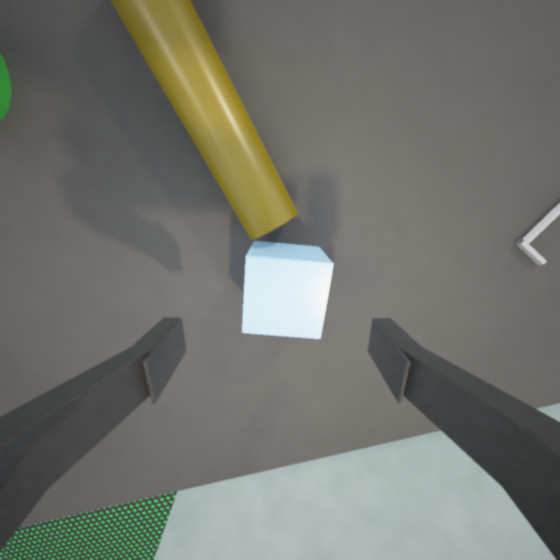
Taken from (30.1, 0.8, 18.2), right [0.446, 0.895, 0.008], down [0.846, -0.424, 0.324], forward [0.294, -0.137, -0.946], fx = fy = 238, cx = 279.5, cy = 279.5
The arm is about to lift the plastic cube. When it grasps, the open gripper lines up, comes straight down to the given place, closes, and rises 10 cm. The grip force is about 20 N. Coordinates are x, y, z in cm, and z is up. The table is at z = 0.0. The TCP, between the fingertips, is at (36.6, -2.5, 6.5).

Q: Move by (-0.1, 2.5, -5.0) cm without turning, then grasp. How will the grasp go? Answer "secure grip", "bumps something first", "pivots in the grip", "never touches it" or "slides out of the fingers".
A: secure grip
